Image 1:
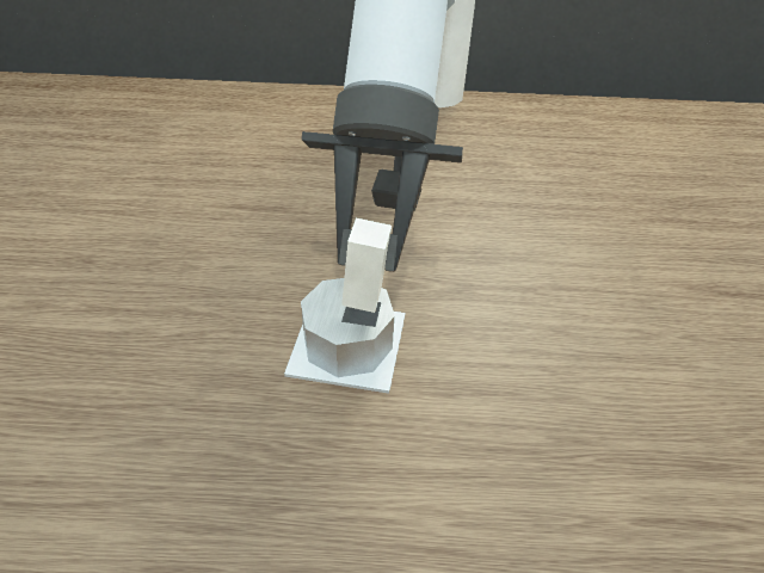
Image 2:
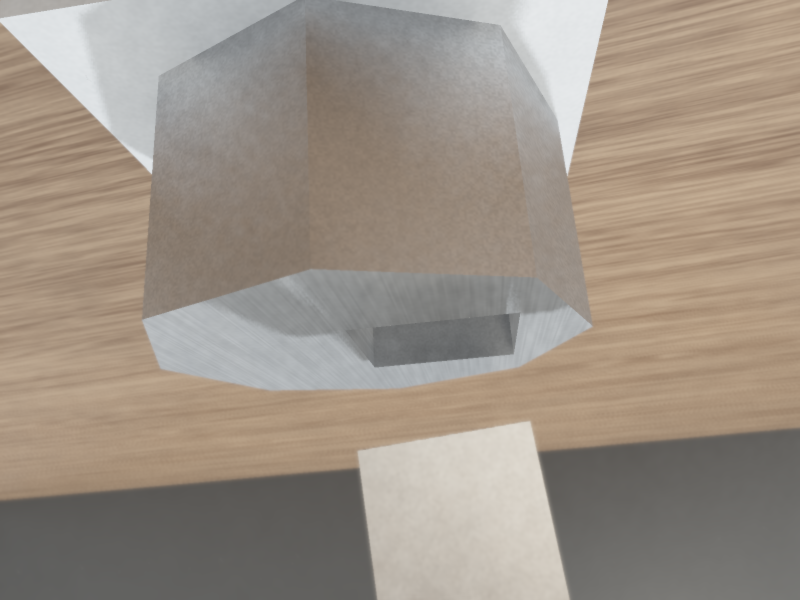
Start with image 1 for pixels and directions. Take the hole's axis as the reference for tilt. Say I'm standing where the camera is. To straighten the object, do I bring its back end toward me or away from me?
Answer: Away

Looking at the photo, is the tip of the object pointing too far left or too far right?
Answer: It's pointing too far left.

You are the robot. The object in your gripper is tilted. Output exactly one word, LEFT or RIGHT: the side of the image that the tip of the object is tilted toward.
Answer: LEFT
